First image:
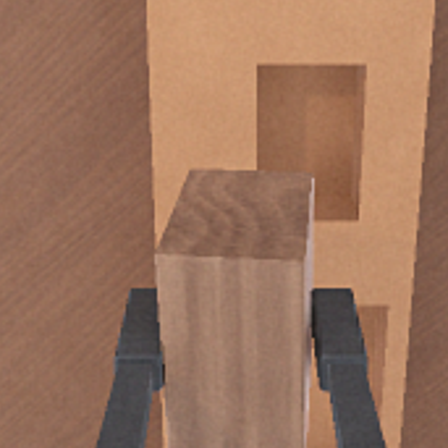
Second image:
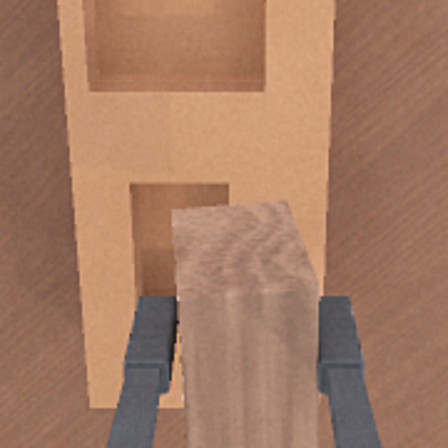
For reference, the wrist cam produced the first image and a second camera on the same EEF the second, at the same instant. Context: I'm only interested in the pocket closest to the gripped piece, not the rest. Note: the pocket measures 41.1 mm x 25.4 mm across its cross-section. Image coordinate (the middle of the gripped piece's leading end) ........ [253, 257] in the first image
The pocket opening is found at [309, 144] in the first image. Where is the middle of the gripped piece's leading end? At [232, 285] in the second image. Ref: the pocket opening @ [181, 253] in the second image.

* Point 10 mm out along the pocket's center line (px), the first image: [313, 163]
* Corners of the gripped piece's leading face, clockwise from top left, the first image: [193, 169], [310, 173], [309, 339], [201, 333]
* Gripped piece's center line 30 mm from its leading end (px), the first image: [234, 353]
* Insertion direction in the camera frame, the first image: [0.00, -0.31, 0.95]
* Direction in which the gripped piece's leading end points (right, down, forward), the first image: [0.12, -0.31, 0.94]
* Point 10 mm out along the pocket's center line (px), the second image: [178, 274]
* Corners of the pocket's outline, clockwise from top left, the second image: [129, 182], [229, 182], [230, 319], [136, 319]
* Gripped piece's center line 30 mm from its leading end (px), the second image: [250, 379]
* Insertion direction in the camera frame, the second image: [0.00, -0.31, 0.95]
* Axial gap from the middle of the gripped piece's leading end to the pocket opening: 31.6 mm
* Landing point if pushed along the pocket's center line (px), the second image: [234, 216]
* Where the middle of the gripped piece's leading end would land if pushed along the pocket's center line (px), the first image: [251, 186]
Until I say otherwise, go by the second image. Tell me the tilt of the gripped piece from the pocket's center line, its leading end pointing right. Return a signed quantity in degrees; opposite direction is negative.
-7
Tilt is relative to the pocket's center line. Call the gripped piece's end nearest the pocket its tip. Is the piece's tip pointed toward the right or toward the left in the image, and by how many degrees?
Toward the left, 7°
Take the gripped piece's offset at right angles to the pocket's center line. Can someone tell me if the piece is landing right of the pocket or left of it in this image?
It's landing right of it.
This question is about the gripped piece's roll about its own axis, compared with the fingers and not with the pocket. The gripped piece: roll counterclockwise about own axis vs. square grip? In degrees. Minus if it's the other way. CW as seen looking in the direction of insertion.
1
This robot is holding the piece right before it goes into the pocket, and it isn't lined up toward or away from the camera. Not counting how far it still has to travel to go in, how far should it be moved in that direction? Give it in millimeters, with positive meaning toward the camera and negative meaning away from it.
-12.3 mm
